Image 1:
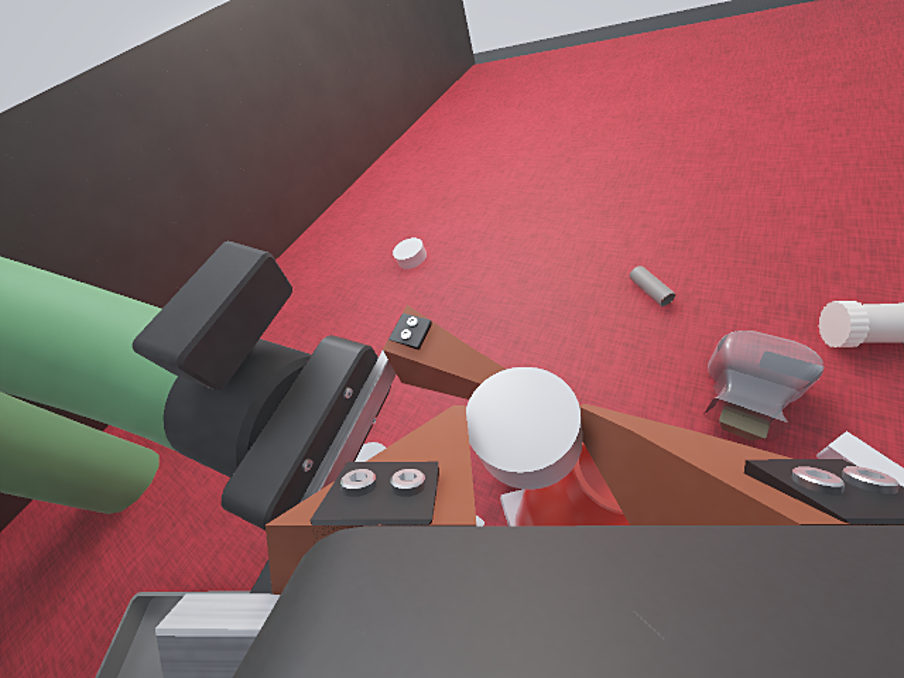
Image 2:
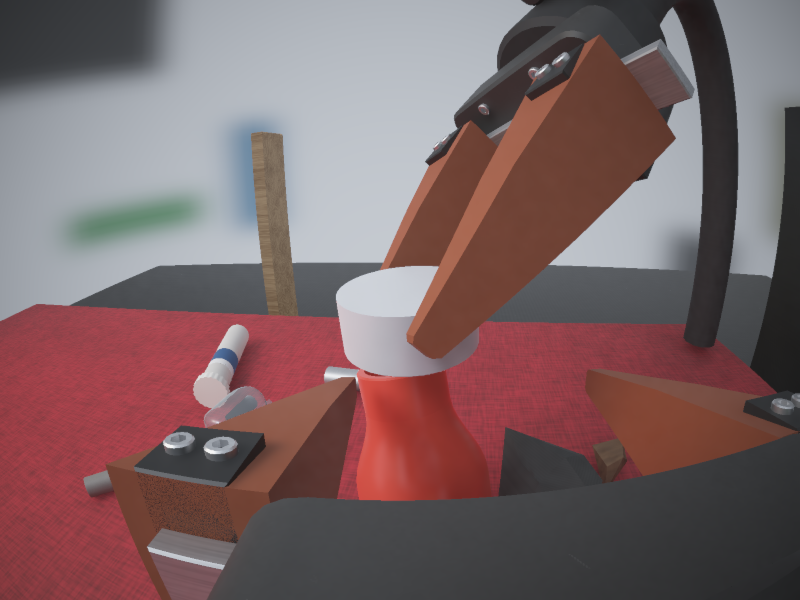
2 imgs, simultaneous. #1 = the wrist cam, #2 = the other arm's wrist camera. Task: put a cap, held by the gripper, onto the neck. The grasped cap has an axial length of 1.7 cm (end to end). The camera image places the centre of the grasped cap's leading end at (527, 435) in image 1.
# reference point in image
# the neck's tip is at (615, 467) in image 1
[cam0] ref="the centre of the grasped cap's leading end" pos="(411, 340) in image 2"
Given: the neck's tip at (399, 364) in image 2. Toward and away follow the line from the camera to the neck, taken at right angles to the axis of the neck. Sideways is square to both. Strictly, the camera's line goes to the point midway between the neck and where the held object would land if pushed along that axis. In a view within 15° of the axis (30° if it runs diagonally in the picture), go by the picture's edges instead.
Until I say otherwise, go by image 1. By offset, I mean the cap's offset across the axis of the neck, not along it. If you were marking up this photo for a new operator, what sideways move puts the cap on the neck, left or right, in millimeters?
Right, 34.1 mm
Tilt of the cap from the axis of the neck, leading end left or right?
Right
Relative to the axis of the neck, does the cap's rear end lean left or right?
Left
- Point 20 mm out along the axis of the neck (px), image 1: (633, 446)
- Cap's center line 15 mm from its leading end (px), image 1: (520, 417)
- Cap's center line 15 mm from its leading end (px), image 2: (407, 295)
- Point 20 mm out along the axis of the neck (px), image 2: (390, 316)
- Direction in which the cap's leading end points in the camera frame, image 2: [0.09, 0.93, 0.37]
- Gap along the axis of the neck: 16.6 mm
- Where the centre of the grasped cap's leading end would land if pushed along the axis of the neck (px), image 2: (420, 391)
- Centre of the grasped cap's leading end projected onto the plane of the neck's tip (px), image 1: (521, 452)
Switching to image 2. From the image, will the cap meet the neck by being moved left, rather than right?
Yes
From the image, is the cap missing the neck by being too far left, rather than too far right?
No
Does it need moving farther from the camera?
Yes.
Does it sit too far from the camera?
No.
